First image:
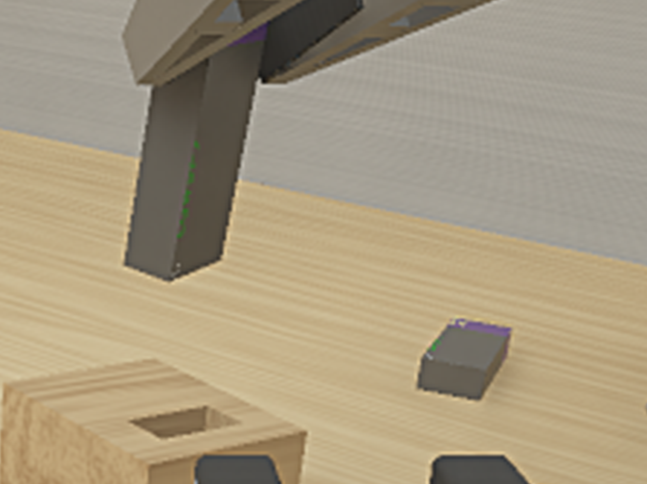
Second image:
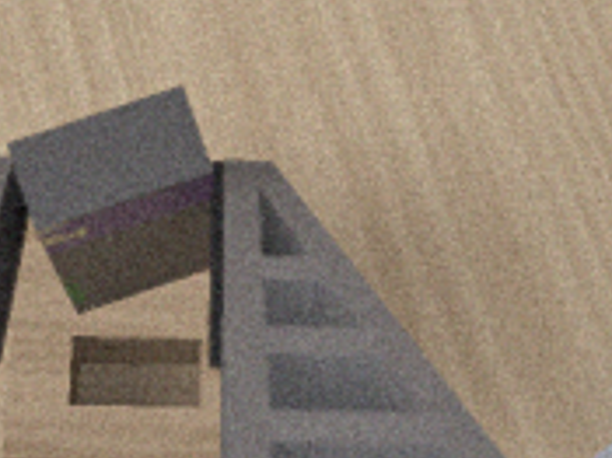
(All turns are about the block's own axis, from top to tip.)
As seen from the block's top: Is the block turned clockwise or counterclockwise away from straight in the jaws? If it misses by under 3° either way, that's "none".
Counterclockwise
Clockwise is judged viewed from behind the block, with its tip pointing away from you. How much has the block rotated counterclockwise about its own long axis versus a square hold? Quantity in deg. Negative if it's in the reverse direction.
+20.4
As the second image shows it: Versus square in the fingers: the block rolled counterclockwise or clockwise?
Counterclockwise
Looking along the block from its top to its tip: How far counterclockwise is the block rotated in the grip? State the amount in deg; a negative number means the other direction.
+20.4
